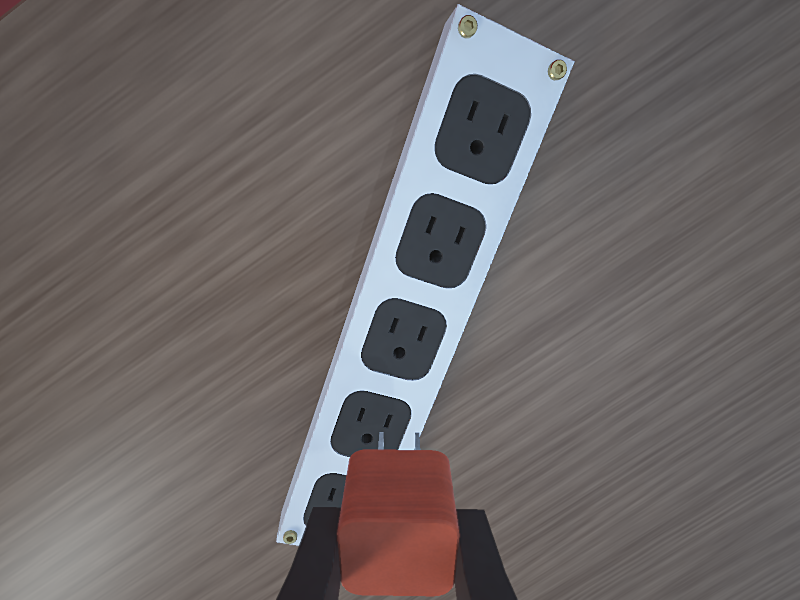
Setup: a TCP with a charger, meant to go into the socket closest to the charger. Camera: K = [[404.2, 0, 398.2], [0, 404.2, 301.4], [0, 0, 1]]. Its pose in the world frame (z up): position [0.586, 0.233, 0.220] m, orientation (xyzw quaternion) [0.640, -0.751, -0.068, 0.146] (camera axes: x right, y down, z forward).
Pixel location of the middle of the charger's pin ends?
(399, 449)
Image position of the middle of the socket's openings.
(371, 427)
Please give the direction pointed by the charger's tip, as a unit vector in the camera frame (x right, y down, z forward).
[0.01, -0.40, 0.92]
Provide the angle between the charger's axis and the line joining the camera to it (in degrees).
43.7°
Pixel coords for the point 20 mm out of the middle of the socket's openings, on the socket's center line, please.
(374, 457)
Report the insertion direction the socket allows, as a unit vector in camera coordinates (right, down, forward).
[-0.13, -0.29, 0.95]
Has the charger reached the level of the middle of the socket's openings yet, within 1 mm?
no
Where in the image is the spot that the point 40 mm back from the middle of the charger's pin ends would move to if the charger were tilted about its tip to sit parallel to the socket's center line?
(418, 543)
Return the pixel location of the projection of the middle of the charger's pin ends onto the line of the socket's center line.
(377, 480)
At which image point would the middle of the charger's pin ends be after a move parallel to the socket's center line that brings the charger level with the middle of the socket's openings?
(389, 401)
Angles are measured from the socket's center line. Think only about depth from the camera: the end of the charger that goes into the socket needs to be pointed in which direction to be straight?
Away from the camera
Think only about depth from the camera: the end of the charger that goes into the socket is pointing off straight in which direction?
Toward the camera
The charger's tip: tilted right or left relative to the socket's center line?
right
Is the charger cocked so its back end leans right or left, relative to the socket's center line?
left
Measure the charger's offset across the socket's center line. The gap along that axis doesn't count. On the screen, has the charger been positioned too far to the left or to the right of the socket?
It has been positioned too far to the right.
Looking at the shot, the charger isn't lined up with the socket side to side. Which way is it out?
Right
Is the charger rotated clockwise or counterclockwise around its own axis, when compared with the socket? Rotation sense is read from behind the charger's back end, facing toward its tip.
counterclockwise
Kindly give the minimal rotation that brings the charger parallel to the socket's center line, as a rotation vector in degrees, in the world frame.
[9, 6, 0]
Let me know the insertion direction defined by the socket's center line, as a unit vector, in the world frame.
[0.00, 0.00, -1.00]
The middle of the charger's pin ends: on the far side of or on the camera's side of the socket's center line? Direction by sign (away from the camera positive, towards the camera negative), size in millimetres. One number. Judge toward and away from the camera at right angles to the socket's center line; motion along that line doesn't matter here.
-11
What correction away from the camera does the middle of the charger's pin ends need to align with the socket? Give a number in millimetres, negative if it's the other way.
11
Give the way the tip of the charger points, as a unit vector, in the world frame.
[0.10, -0.15, -0.98]
